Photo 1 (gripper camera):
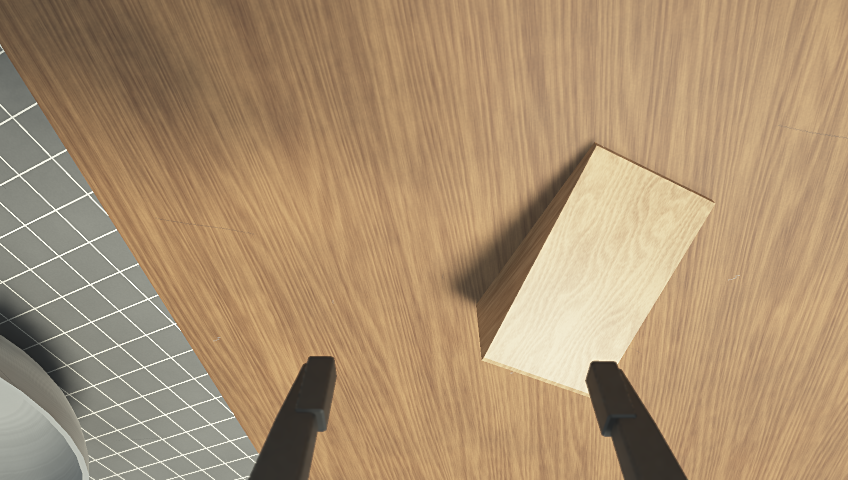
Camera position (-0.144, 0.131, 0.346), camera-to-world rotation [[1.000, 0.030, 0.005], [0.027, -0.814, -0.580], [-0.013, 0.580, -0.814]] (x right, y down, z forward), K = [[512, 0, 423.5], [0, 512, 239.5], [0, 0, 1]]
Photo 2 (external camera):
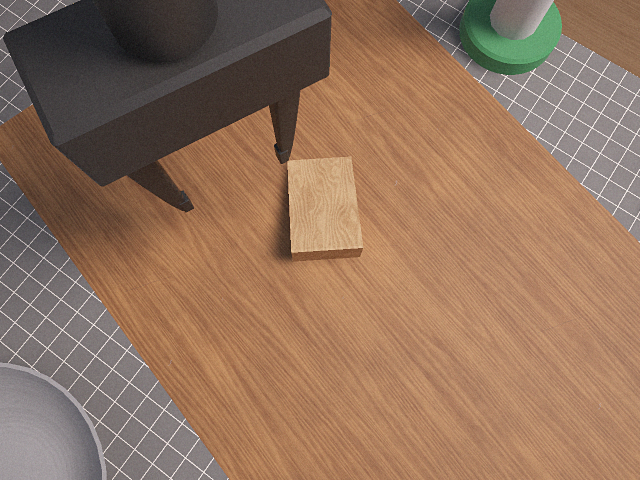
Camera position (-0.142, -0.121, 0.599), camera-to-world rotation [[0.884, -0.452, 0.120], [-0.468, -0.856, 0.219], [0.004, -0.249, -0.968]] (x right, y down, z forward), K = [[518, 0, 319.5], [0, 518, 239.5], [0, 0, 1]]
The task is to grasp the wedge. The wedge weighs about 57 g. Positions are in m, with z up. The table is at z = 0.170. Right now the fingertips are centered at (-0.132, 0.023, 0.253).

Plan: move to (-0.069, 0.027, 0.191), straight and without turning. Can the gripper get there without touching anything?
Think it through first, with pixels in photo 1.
Path of the gripper's tip: (461, 368) to (624, 232)
Height above the table: 0.083 m to 0.021 m
Nothing is in the way.
Answer: Yes.
